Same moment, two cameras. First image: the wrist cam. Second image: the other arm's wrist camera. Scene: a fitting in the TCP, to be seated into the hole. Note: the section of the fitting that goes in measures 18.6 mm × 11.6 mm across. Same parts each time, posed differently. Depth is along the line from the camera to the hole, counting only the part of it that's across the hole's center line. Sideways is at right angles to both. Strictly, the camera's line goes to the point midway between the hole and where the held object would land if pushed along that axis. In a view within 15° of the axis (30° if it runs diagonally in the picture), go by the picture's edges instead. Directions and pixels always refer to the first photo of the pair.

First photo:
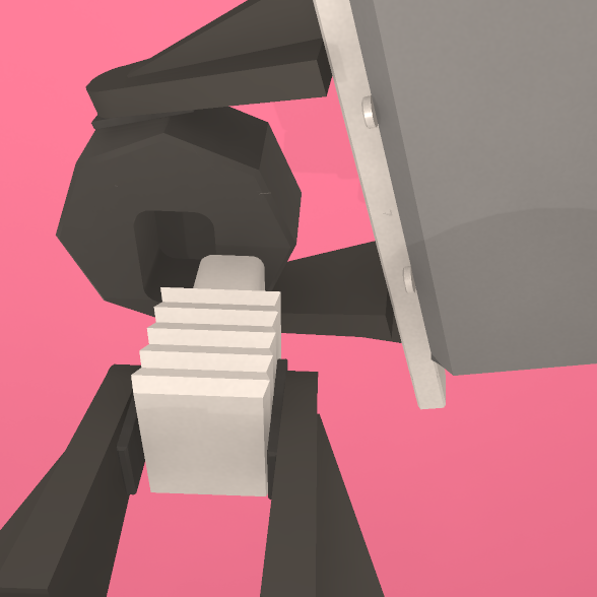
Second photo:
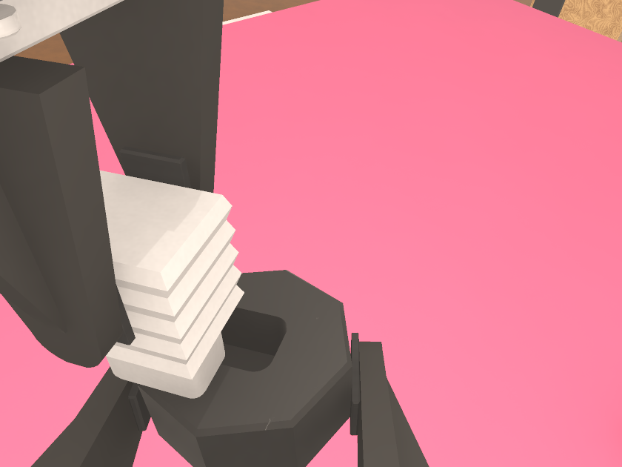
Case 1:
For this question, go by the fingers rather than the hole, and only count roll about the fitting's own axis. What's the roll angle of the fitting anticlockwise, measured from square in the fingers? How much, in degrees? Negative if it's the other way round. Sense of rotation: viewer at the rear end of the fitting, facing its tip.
0
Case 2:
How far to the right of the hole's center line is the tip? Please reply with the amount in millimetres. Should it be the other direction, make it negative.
+12

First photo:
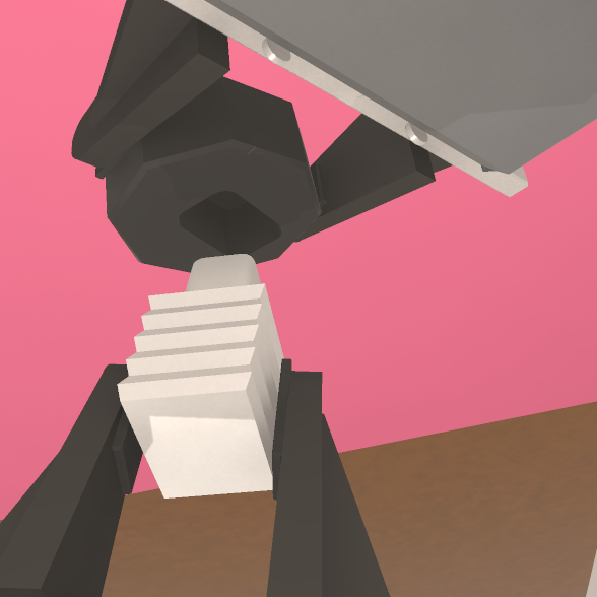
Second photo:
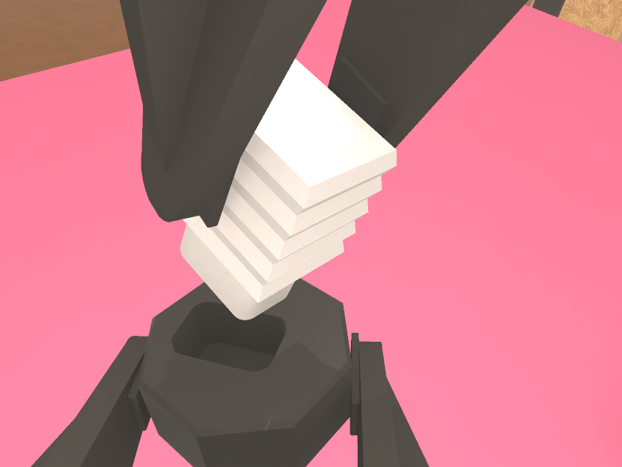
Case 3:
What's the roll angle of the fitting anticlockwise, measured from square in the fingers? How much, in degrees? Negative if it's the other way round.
+10
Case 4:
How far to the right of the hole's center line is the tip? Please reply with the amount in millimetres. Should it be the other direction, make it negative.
-2

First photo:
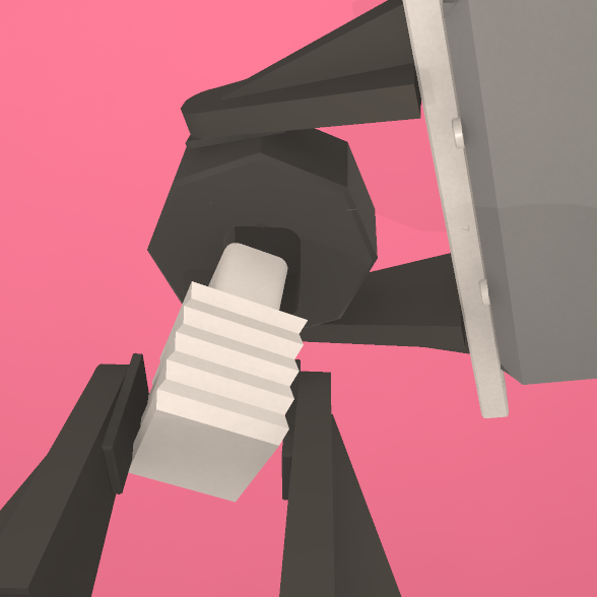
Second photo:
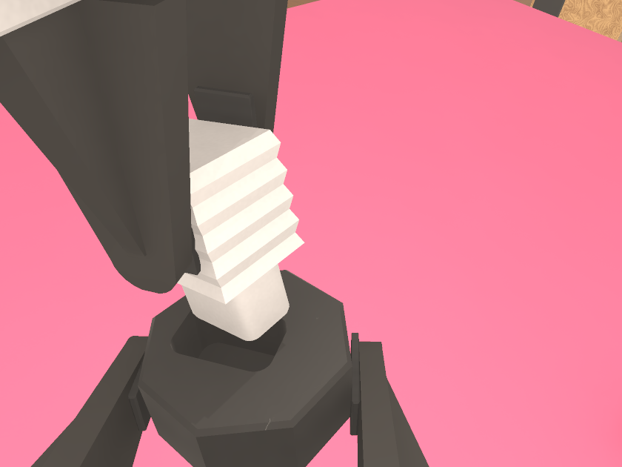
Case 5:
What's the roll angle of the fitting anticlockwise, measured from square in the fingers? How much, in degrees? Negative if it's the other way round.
-20
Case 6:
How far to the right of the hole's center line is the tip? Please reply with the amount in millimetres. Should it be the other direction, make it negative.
-3

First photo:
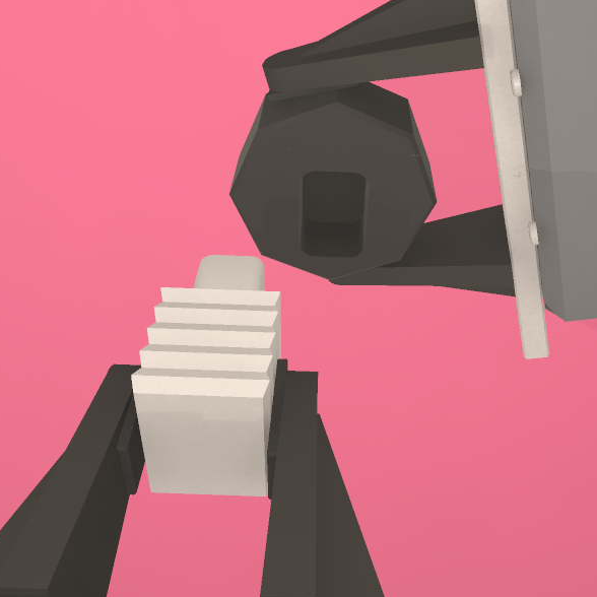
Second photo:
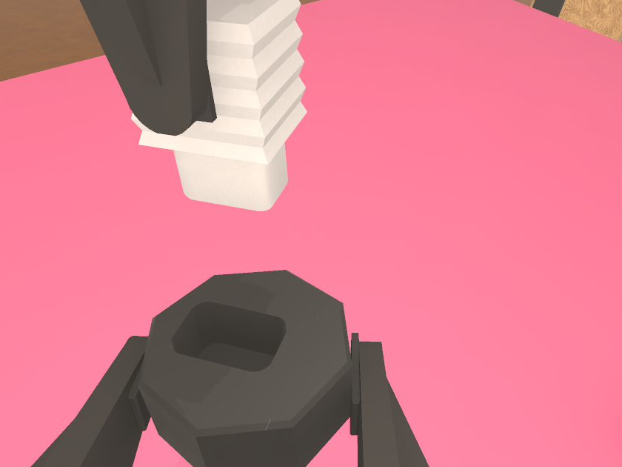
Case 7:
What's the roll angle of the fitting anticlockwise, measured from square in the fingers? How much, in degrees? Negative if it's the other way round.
0
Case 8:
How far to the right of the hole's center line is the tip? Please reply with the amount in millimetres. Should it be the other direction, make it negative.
-17

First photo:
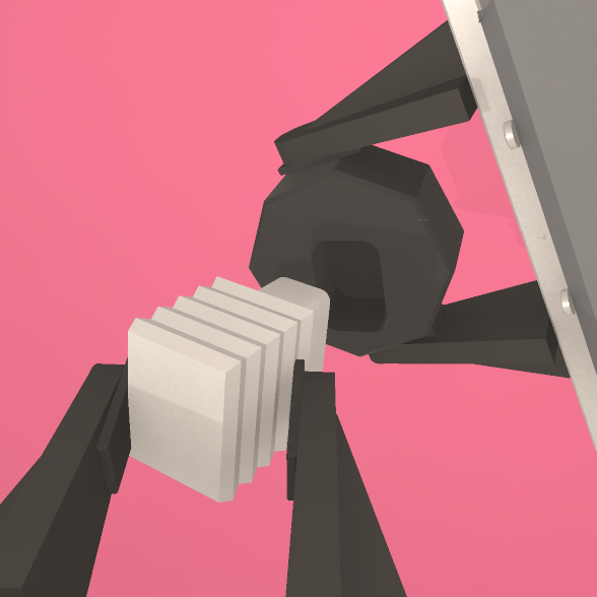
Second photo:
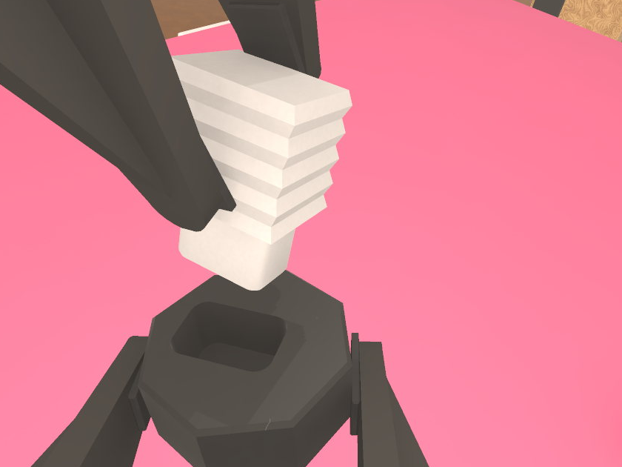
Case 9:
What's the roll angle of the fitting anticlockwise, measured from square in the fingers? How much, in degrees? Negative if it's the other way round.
-4
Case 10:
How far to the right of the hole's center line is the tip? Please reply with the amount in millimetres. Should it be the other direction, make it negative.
-5

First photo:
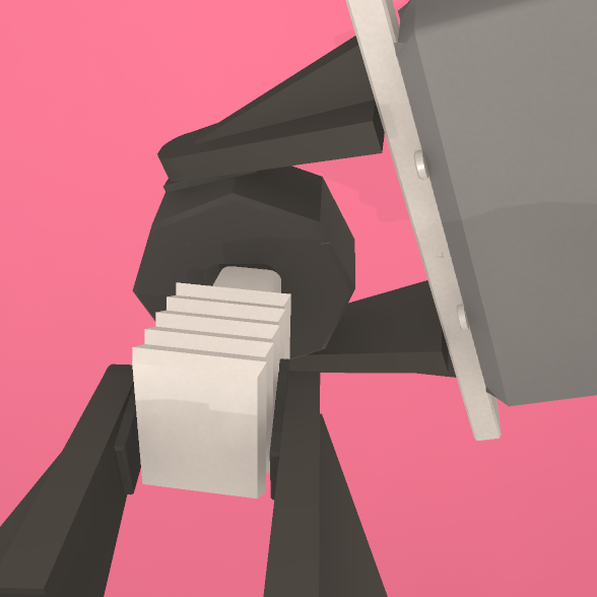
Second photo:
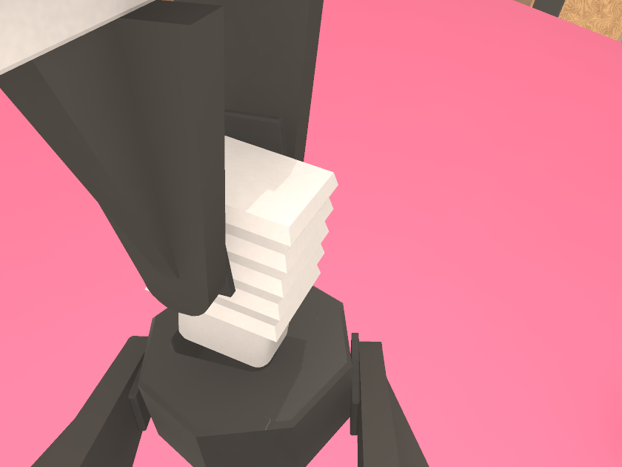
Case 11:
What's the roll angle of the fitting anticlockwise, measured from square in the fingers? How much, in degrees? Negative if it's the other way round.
0
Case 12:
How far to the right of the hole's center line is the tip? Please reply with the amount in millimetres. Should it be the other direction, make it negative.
+1
